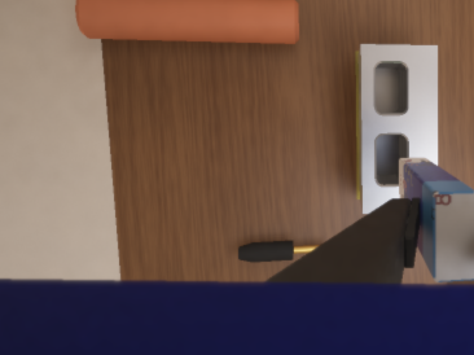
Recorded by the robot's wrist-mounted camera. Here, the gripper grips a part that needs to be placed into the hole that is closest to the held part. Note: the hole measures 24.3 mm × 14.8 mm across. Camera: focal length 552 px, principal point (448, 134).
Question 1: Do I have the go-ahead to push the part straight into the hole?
Yes. It's lined up and straight, so slide it straight in.
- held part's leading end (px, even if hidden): (413, 185)
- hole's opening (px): (391, 160)
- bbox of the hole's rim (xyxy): [376, 134, 407, 185]
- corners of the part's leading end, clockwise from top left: (400, 159), (425, 158), (426, 211), (400, 212)
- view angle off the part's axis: 10.8 degrees
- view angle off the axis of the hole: 7.5 degrees
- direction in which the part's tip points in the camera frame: [-0.18, -0.05, 0.98]
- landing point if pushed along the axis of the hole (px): (393, 162)
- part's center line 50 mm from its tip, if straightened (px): (436, 213)
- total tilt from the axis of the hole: 0.1 degrees
